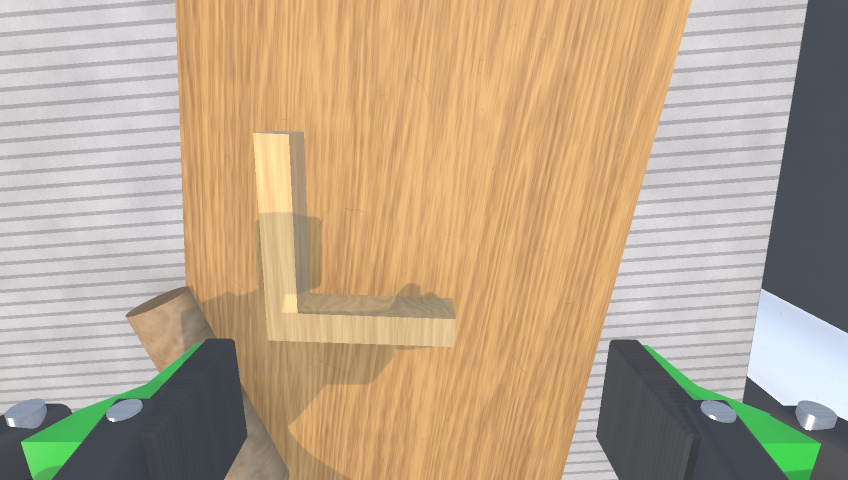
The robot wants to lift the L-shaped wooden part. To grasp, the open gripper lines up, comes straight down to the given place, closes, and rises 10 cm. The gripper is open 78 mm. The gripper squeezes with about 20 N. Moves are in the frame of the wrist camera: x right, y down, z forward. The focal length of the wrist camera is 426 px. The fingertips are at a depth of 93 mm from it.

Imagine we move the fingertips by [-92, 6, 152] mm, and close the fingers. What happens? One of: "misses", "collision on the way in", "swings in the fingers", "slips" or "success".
misses

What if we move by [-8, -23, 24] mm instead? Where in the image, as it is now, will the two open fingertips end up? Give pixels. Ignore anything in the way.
[251, 272] and [536, 273]

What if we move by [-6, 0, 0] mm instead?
[213, 389] and [573, 390]

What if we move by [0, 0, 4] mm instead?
[249, 383] and [594, 383]
